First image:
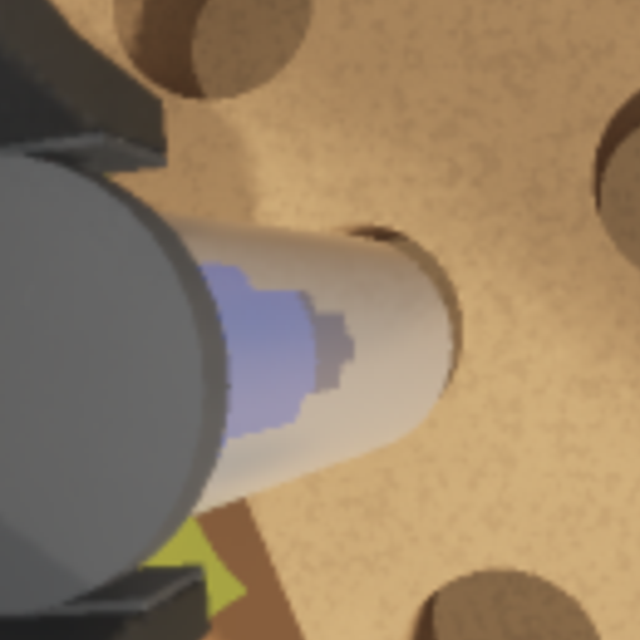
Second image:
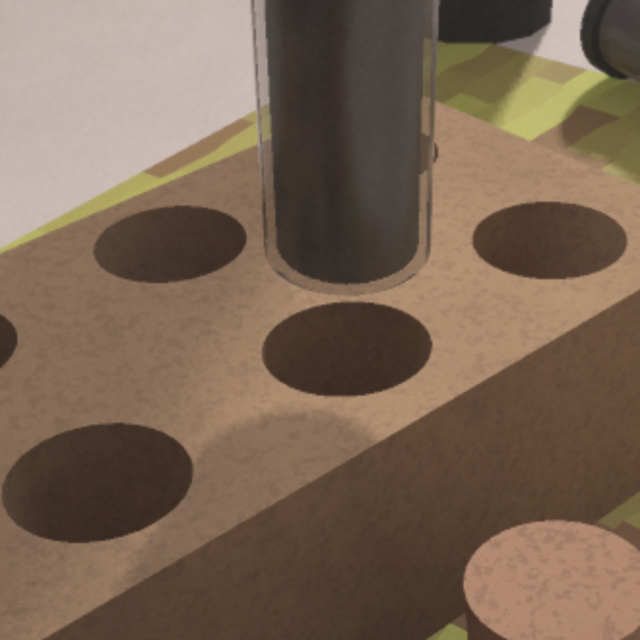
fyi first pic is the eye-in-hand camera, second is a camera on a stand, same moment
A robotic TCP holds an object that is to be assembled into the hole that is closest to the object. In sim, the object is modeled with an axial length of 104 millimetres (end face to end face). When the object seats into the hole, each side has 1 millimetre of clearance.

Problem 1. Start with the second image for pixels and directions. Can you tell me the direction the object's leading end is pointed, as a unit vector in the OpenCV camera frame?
[-0.01, 0.73, 0.68]

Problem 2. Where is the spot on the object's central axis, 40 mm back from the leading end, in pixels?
(344, 31)

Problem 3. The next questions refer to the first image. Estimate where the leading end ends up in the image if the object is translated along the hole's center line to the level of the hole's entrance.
(368, 342)

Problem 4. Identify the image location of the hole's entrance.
(357, 330)

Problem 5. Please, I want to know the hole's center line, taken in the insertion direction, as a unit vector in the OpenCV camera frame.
[0.28, -0.07, 0.96]

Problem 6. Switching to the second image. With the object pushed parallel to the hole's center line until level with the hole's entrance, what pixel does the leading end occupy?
(353, 340)

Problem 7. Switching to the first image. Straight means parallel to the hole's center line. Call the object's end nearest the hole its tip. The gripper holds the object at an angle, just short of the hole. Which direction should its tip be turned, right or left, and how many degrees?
Left, 5 degrees

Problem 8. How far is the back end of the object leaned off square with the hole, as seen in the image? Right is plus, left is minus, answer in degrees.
-5°

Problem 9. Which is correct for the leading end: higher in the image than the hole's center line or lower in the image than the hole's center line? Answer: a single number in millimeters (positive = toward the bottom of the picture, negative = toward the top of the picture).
+1.7

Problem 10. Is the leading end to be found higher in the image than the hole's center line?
No

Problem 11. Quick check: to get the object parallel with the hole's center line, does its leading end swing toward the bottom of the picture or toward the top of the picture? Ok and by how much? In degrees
Down, 1°

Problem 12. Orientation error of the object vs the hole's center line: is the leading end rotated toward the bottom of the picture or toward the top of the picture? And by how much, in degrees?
Up, 1°

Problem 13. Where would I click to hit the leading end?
(347, 344)

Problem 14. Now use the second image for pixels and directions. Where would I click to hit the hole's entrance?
(346, 347)

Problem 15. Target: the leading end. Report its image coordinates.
(347, 250)

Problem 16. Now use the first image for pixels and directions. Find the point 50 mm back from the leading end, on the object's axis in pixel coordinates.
(222, 357)

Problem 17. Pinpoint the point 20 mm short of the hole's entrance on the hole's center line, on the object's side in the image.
(332, 331)

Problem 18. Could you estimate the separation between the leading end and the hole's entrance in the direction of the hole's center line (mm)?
18.1 mm

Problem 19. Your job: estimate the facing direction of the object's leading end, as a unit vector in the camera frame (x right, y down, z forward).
[0.36, -0.08, 0.93]

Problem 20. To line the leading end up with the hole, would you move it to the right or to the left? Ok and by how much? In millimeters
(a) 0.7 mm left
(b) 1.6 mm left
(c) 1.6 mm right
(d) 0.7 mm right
b

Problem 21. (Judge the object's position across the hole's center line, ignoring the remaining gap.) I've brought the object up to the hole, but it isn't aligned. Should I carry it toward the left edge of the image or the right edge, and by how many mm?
The left edge, 1.6 mm

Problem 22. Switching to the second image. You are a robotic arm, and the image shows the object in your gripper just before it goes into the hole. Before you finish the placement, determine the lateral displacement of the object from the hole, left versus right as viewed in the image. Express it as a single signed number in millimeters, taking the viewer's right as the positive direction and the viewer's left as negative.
+1.2 mm

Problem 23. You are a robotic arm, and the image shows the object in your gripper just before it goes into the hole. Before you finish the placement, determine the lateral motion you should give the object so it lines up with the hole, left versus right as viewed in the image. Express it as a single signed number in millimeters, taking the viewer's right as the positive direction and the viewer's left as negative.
-1.2 mm
